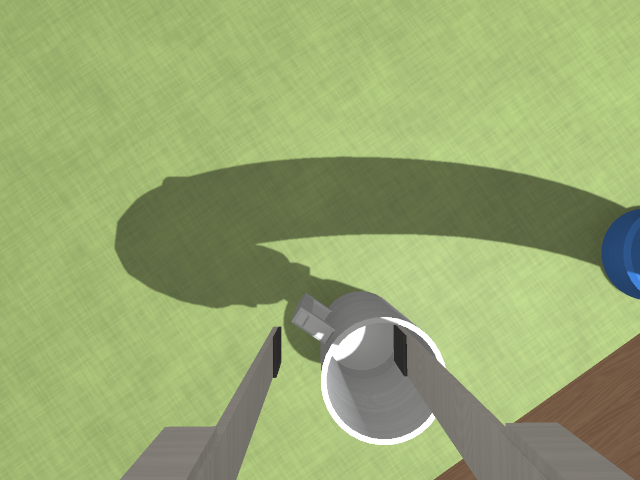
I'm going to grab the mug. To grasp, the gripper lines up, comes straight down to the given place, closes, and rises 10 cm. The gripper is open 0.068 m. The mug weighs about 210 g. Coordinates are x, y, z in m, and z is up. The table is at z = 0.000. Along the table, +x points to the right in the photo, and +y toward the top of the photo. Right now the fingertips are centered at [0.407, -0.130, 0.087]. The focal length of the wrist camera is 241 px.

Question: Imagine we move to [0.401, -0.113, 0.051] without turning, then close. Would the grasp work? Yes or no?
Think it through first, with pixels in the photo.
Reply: Open fingertips: [280, 301] and [370, 300]
Their height above the table: 0.051 m
Way in: a finger hits the mug at [382, 317].
Answer: No
